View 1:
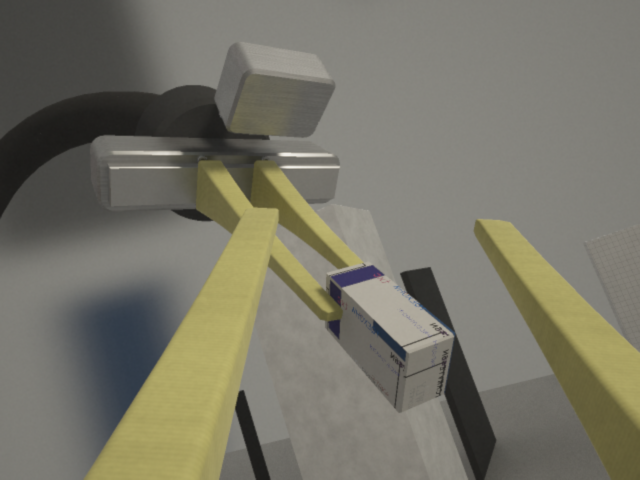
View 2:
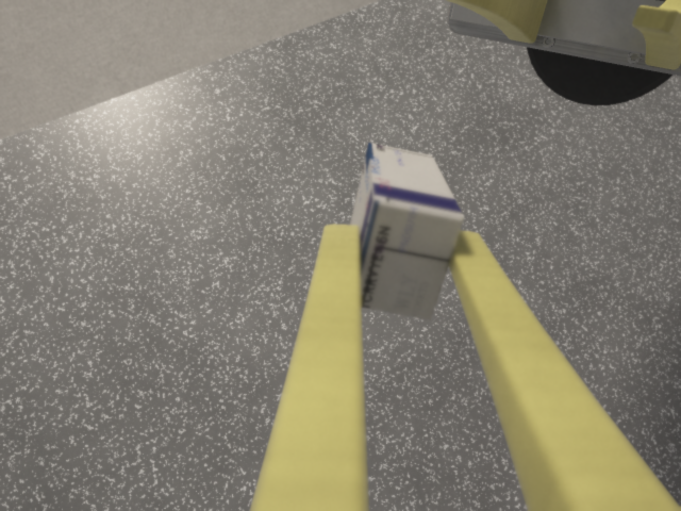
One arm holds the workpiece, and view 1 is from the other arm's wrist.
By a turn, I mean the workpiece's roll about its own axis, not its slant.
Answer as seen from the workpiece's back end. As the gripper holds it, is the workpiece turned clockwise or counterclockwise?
Clockwise
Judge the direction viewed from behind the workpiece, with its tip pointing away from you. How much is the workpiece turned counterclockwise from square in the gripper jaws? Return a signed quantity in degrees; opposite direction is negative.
-9
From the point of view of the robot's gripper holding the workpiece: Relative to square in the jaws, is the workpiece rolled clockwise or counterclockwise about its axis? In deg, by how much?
Clockwise, 9°
